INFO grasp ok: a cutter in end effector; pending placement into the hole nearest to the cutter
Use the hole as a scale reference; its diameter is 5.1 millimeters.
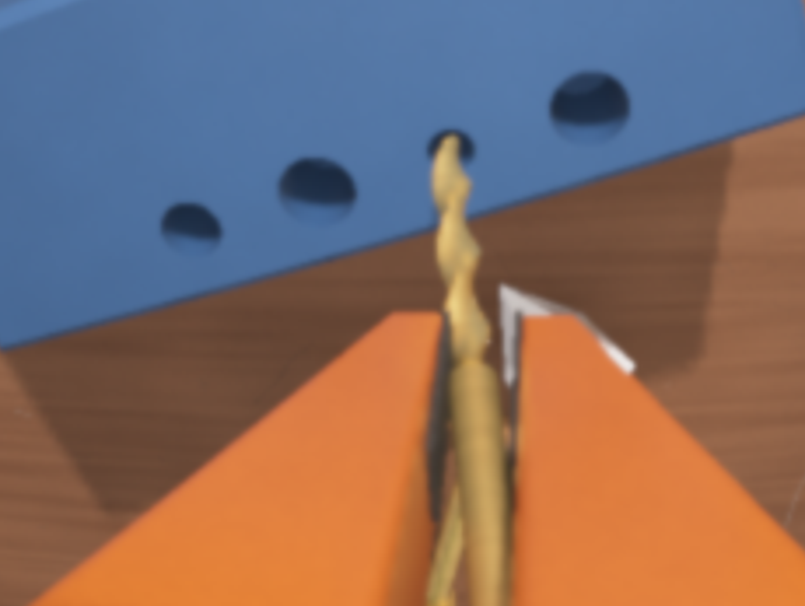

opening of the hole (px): [451, 151]
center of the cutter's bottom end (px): [448, 151]
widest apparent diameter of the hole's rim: 48 px
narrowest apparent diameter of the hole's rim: 43 px
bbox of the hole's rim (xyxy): [427, 130, 474, 173]
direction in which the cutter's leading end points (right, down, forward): [-0.13, -0.53, 0.84]
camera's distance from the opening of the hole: 12.3 cm
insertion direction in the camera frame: [-0.07, -0.37, 0.93]
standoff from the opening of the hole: 2.4 mm
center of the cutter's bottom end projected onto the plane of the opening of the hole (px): [448, 141]
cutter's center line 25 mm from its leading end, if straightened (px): [447, 277]
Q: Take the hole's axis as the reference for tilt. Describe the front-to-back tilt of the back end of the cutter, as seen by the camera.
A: Leaning away from the camera
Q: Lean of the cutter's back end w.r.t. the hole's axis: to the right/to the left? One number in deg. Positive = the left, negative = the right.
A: -4
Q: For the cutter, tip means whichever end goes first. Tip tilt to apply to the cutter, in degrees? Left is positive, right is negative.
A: -4°
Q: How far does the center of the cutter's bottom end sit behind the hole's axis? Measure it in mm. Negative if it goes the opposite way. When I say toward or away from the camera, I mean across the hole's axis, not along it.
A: -1.2
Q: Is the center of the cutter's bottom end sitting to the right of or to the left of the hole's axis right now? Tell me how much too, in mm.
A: 0.3 mm left
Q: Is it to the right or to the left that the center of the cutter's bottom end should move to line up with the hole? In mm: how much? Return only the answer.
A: 0.3 mm right
